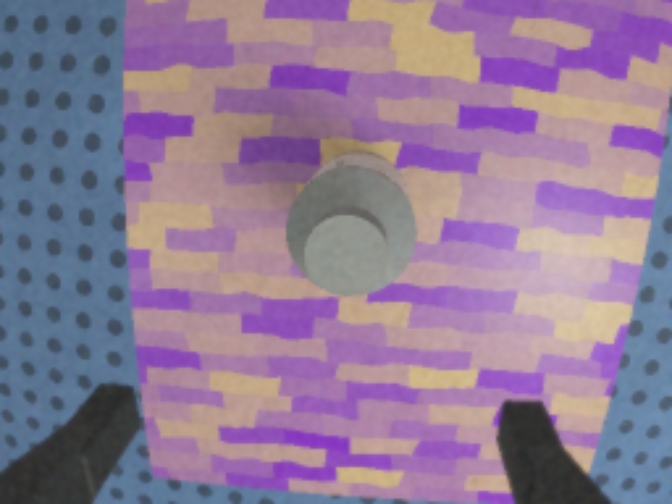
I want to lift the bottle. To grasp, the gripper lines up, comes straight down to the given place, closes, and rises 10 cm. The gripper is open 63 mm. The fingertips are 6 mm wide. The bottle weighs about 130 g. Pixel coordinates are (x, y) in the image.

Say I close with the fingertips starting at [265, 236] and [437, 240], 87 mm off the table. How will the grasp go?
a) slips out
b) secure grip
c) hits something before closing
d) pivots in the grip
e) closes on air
b
